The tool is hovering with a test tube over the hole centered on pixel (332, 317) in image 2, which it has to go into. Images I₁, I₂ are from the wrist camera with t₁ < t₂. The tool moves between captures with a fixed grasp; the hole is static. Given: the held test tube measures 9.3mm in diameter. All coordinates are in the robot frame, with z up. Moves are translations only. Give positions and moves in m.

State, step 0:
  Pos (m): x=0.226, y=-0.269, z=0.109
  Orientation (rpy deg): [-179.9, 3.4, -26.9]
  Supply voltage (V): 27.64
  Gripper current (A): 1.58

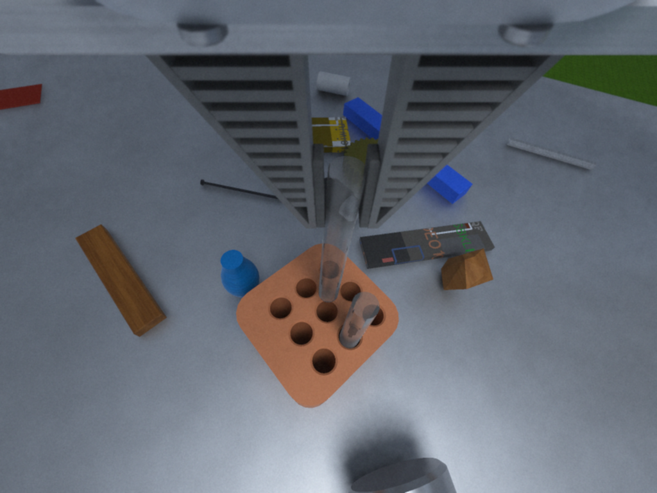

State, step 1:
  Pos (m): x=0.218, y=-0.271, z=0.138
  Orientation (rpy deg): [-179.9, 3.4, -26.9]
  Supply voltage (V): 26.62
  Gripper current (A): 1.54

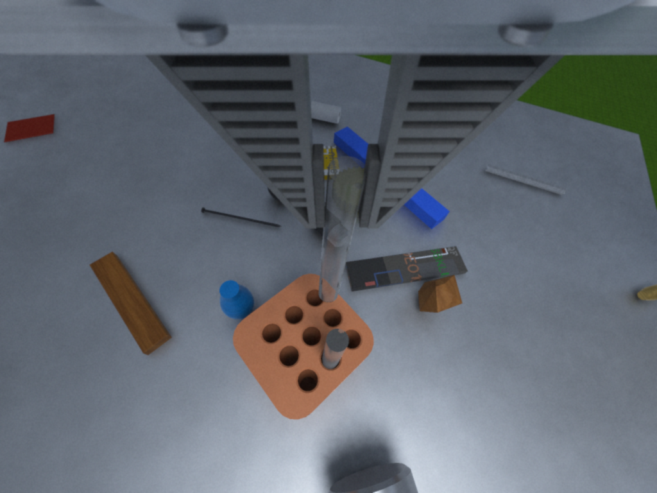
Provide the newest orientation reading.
[-179.9, 3.4, -26.9]
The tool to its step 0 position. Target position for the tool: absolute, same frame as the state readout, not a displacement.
x=0.226, y=-0.269, z=0.109
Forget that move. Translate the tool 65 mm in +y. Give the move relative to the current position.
x=0.000, y=0.065, z=0.000
